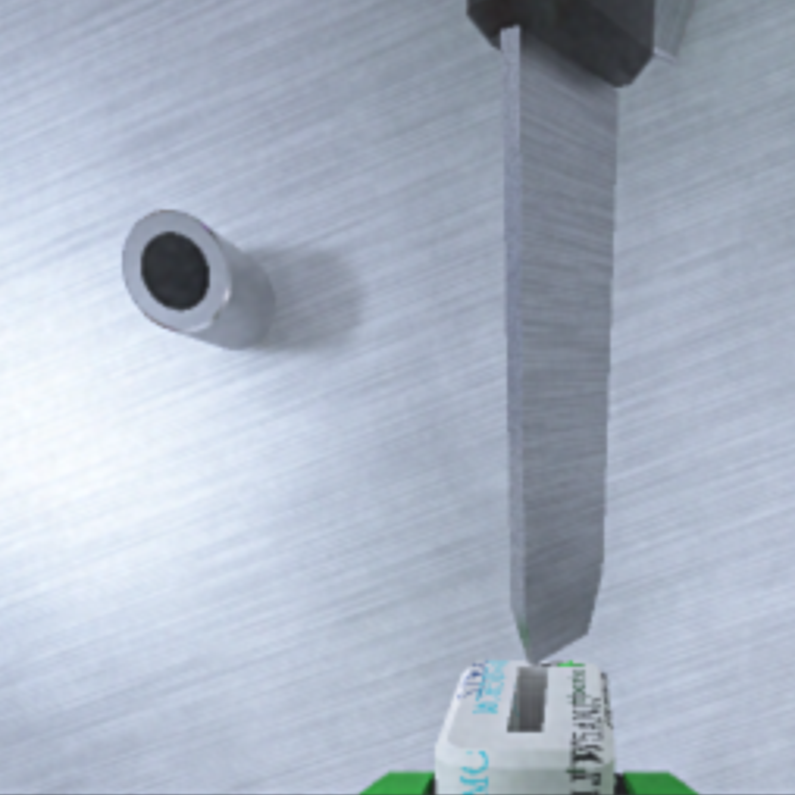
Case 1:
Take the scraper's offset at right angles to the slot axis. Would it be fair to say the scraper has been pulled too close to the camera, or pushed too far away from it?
pulled
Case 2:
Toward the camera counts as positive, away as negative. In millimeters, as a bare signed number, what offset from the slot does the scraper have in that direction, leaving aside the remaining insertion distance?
2.3
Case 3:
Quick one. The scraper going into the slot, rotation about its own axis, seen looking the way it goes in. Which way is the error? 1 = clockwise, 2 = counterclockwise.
1
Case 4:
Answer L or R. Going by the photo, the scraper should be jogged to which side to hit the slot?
L
